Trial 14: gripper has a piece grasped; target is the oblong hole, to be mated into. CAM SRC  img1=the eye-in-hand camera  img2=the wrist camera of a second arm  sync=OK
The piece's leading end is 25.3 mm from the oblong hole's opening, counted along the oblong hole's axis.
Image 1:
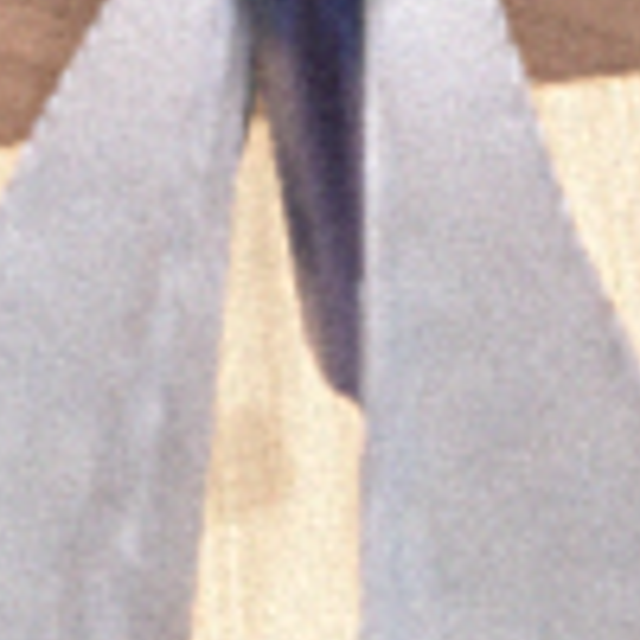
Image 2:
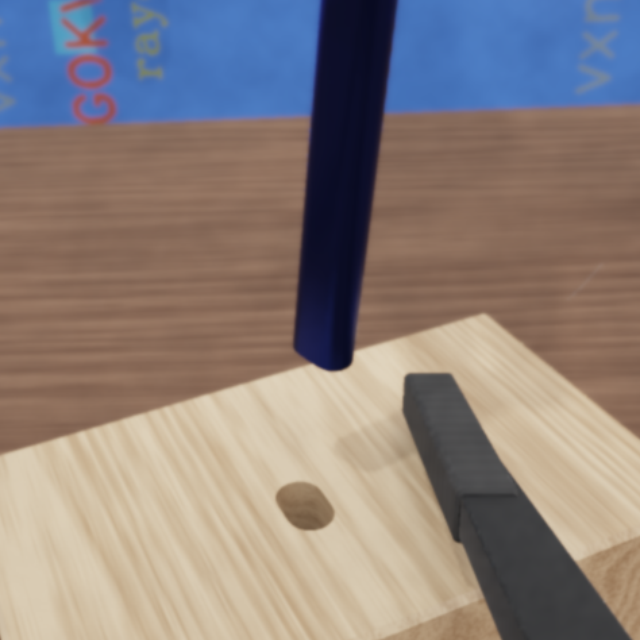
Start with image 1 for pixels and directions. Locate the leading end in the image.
(347, 347)
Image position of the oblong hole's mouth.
(388, 366)
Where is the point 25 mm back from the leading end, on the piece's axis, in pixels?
(336, 250)
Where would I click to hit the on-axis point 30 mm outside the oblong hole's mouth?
(397, 300)
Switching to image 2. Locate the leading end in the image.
(322, 353)
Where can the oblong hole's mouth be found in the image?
(304, 505)
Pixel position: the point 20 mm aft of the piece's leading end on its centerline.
(334, 236)
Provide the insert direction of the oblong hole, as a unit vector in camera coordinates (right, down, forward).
[0.05, 0.87, 0.50]
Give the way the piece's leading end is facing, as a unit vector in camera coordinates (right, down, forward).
[-0.02, 0.82, 0.57]
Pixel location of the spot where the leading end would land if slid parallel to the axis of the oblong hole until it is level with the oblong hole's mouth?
(323, 486)
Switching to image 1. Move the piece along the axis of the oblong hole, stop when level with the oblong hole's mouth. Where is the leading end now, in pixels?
(343, 399)
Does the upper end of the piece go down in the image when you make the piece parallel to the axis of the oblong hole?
yes
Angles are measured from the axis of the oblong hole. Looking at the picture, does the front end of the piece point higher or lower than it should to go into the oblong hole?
lower
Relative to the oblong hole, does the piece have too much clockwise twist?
No.
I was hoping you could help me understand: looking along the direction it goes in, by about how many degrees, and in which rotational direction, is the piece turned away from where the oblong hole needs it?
20° counterclockwise
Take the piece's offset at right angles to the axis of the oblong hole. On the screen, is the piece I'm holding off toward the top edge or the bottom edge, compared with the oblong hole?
bottom
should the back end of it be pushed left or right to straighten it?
right
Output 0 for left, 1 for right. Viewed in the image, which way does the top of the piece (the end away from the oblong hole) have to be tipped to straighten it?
1
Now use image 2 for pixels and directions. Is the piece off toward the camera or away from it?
away
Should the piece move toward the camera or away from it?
toward
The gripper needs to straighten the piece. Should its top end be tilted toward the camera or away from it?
away
